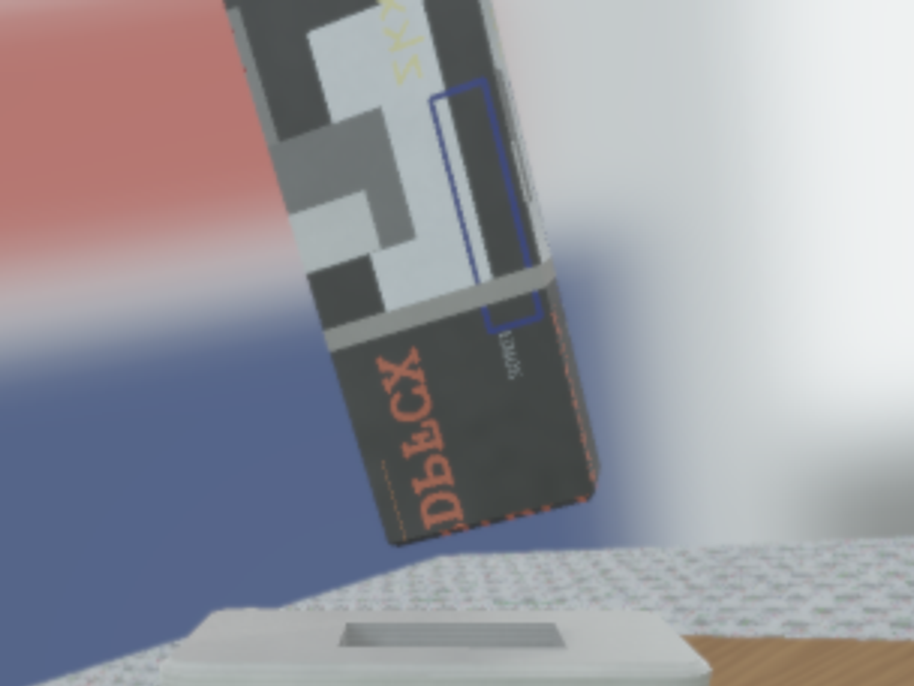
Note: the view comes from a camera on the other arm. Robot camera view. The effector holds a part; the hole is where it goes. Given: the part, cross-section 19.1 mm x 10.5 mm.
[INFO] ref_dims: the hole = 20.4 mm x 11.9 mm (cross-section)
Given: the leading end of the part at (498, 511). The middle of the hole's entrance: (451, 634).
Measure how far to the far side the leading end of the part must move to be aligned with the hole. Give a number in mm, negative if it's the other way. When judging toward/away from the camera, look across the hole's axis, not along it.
-2.0

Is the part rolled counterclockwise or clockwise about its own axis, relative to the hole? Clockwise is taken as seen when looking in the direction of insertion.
clockwise

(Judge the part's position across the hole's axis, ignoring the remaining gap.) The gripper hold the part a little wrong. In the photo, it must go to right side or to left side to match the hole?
Left side

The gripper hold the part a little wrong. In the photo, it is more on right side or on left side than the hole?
Right side

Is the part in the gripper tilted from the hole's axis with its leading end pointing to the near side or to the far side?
far side

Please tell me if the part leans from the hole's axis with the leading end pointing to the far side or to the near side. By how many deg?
far side, 7 deg

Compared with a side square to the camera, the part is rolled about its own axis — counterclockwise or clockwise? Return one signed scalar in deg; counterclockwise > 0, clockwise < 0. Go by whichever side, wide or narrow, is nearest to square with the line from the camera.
-11

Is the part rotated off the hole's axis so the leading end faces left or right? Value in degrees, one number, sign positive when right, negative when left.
16

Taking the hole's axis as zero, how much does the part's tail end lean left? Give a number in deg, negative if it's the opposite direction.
16
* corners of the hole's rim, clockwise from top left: (346, 622), (554, 623), (567, 647), (337, 647)
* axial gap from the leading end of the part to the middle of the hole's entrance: 11.2 mm
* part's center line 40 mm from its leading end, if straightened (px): (507, 28)
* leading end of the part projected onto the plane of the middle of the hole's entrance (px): (495, 630)
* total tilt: 17 deg
